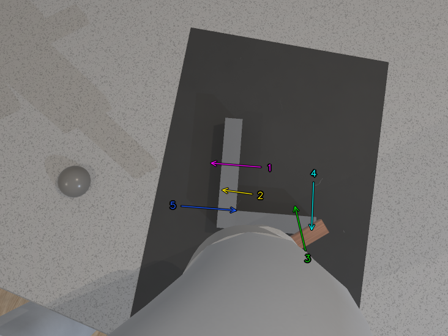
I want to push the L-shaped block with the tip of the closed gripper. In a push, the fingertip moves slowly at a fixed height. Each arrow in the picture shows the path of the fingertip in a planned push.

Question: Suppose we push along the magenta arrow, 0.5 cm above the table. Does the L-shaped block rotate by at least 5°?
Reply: Yes.
